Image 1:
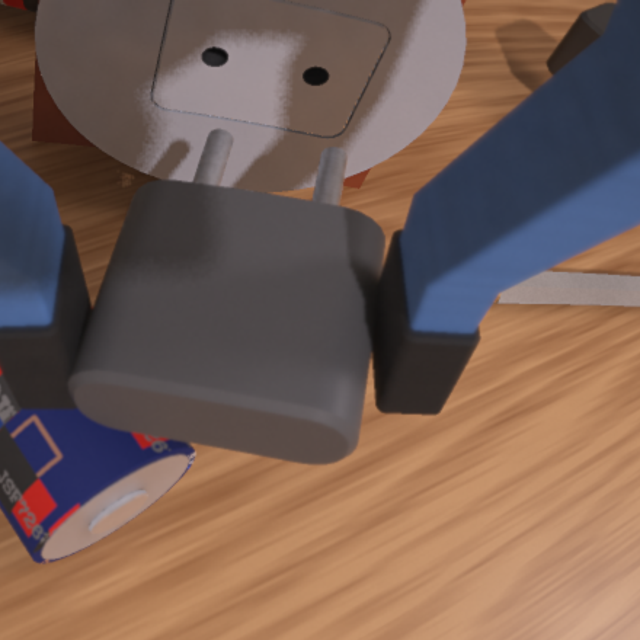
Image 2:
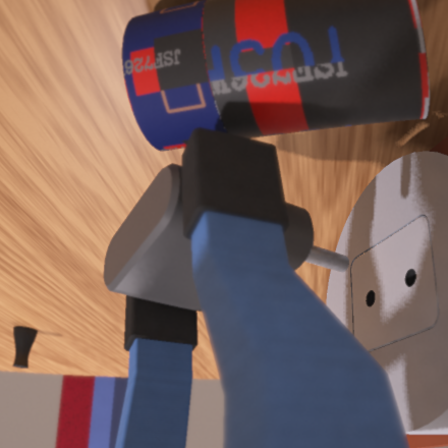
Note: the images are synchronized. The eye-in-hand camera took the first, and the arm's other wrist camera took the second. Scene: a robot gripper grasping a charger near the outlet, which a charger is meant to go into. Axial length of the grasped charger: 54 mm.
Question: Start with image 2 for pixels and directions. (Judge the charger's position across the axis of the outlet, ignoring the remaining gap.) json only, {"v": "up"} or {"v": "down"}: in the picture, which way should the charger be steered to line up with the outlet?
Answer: {"v": "up"}

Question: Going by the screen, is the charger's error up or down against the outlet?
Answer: The error is down on the screen.

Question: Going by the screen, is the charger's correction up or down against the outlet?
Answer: The correction is up on the screen.

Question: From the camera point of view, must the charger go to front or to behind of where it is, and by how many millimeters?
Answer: To front, 1 mm

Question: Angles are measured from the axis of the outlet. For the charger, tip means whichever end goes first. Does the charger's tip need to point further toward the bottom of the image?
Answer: No

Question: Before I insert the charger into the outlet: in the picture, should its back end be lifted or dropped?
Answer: Dropped

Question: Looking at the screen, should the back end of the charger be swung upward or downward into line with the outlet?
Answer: downward

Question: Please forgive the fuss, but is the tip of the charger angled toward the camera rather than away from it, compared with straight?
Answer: No

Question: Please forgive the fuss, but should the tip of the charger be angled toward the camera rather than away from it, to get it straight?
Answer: Yes

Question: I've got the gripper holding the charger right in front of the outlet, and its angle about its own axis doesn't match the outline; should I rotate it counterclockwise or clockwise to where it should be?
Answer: Rotate it 12.2° clockwise.
